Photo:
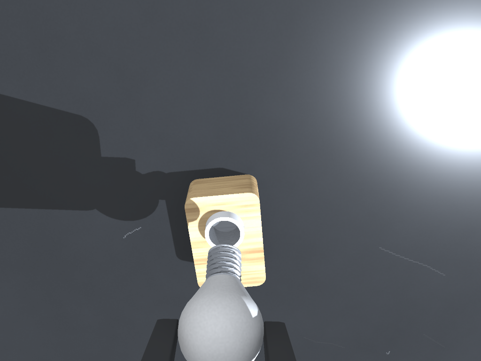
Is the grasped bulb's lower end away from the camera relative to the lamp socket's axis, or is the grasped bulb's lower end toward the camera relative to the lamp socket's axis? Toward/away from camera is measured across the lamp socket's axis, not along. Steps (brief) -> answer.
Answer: Leading end at [224, 253], lamp socket at [224, 234]
Gap along the axis ≈ 19.6 mm
Pushed straight in, it lands at [225, 224]
Its miss has a component of 10.2 px toward the camera
Scale that way ≈ 2.16 px/mm
Offset = 10.2 / 2.16 = 4.7 mm
Answer: toward
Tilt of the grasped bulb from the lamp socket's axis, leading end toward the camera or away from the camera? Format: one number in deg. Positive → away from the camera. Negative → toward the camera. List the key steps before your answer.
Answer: Leading end at [224, 253]
30 mm back along its center line: [220, 339]
If it were straight, that would be at [222, 316]
The difference has a component of 28.6 px away from the camera
At about 2.62 px/mm, that's 28.6 / 2.62 = 10.9 mm
Its tail end leans asin(10.9 / 30) = 21° that way, so its leading end points toward the camera
Answer: -21
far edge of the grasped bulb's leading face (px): [224, 262]
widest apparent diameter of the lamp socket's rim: 32 px
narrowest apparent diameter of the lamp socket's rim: 27 px
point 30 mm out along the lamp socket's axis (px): [222, 283]
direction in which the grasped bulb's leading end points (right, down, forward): [0.01, -0.72, 0.70]
